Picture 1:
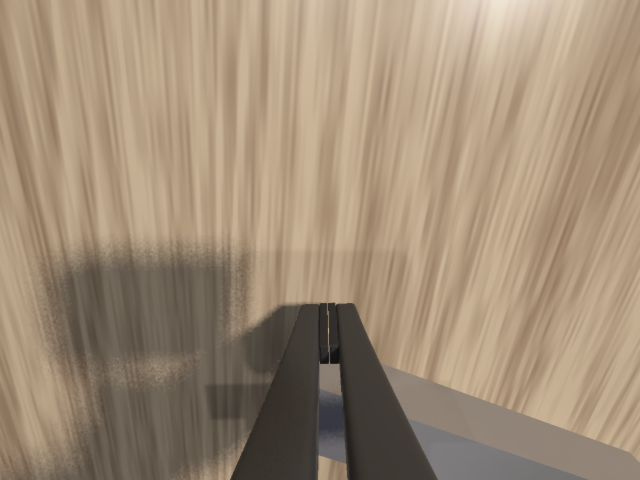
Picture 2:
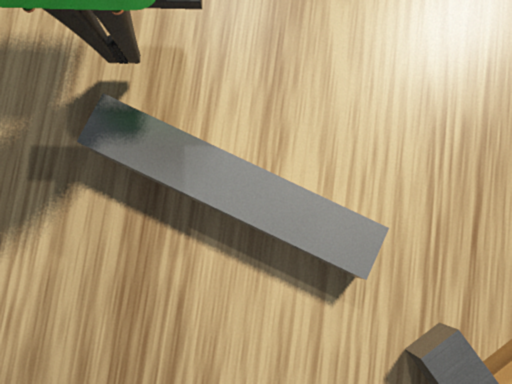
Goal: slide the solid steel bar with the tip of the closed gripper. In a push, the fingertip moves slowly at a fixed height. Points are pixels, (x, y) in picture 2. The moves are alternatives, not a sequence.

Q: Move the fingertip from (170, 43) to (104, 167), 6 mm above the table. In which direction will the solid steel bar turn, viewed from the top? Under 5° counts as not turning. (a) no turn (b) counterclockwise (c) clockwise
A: b

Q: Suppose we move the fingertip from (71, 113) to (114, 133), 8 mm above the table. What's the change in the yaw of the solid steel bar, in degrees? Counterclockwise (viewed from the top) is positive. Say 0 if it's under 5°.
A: 0

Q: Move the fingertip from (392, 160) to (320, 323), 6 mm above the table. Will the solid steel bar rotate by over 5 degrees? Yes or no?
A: Yes

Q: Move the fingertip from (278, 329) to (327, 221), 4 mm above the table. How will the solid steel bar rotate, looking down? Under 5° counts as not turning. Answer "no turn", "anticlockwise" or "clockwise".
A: anticlockwise

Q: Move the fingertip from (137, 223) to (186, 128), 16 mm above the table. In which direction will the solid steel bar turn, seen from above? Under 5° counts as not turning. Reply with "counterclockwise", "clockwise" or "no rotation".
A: clockwise

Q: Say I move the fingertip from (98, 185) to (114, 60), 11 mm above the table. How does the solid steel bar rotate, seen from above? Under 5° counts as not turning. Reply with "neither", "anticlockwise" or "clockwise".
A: clockwise

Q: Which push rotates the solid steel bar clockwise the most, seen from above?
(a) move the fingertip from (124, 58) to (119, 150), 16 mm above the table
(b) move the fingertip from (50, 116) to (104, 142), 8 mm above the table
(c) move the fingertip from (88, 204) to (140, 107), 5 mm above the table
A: (c)

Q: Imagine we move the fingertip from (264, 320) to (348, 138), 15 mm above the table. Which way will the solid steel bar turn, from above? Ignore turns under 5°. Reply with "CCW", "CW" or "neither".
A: CCW

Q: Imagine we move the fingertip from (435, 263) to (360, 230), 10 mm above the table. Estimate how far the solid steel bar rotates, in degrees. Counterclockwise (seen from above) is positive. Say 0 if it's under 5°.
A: 0

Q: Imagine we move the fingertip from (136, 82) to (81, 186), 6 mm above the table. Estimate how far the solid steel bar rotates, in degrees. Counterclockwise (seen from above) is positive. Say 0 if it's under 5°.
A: 26

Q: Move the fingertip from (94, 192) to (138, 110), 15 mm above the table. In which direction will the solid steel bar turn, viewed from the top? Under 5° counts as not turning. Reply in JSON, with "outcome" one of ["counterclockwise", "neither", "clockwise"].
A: {"outcome": "clockwise"}

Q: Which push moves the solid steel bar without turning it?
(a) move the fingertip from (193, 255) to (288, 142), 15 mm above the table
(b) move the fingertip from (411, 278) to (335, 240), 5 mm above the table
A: (b)
